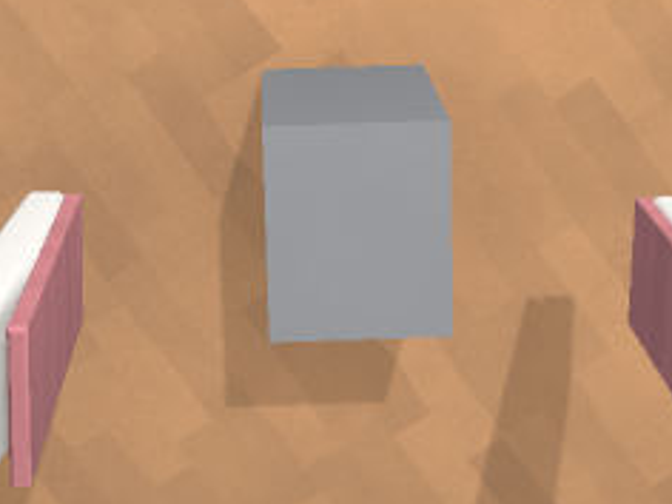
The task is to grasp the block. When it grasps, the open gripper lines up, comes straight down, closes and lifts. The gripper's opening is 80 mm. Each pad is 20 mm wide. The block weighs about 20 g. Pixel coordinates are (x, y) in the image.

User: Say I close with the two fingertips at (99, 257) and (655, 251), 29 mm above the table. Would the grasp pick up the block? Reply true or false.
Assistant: false
